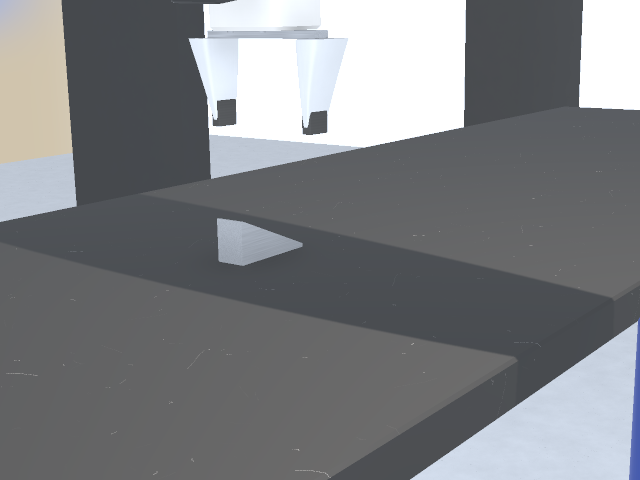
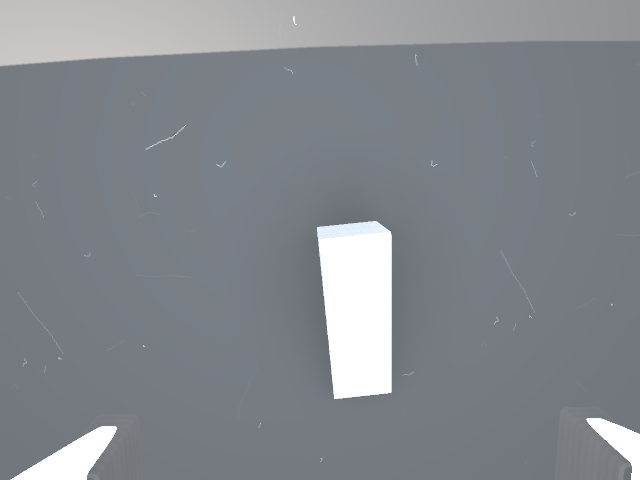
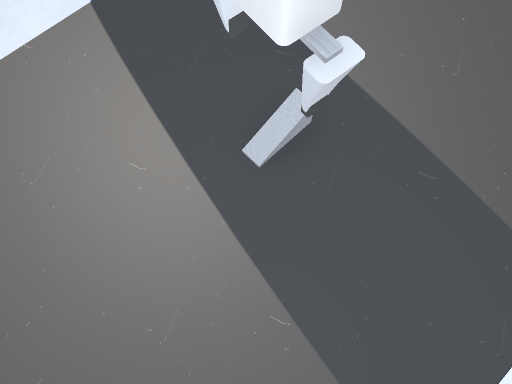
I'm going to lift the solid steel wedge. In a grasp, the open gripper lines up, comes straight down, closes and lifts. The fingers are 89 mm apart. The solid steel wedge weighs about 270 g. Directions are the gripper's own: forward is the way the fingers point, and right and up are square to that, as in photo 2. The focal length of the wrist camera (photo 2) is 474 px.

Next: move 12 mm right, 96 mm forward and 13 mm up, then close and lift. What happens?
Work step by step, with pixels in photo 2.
Open fingertips: (249, 283) and (465, 282)
Their height above the table: 4 mm
Way in: clear.
The fingers overlap it by 24 mm from their tips.
Width at the pads: 25 mm
Once gripped, the pads press on it head-on.
Weight: about 270 g
Center of mass: (355, 294), 3 mm horizontally from the middle of where it's gripped
The pads can hold that.
Answer: It's held firmly, and lifts cleanly.

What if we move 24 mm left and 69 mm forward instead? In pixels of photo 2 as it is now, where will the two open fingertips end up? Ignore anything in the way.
(140, 339) and (389, 336)

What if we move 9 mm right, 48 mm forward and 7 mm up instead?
(223, 341) and (506, 338)
